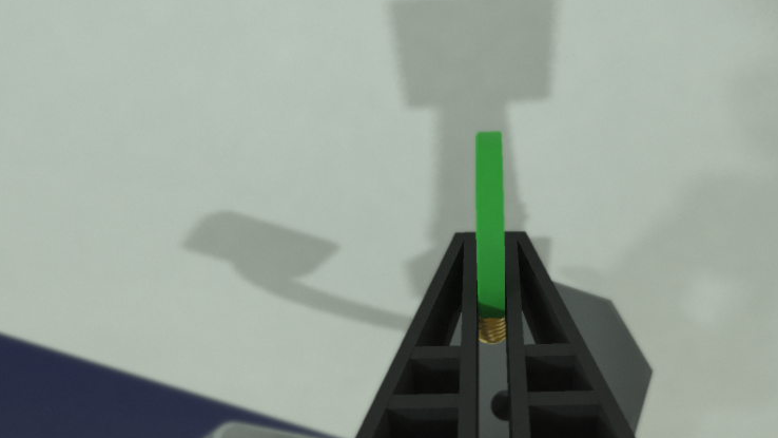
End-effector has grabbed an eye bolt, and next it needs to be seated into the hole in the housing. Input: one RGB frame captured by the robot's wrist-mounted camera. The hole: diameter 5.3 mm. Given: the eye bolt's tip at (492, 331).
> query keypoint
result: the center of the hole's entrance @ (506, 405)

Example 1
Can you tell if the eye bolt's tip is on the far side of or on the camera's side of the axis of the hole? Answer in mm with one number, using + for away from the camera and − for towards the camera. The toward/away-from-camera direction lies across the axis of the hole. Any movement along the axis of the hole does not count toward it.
3.1
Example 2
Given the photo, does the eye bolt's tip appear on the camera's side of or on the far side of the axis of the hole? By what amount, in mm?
Far side, 3.1 mm
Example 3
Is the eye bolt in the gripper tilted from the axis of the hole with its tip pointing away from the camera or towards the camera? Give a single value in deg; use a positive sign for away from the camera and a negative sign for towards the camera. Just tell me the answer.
-16
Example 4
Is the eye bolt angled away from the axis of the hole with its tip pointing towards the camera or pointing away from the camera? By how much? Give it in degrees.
Towards, 16 deg
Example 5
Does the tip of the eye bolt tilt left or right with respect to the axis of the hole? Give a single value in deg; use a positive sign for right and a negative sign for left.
0
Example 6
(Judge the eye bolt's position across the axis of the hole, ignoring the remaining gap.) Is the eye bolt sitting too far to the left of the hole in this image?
Yes
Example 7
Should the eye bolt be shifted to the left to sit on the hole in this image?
No
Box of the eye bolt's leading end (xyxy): [474, 318, 509, 344]
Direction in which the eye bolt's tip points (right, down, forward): [0.00, 0.76, 0.64]
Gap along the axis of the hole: 21.9 mm
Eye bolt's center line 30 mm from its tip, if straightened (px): (487, 208)
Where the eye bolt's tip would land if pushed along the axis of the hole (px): (494, 387)
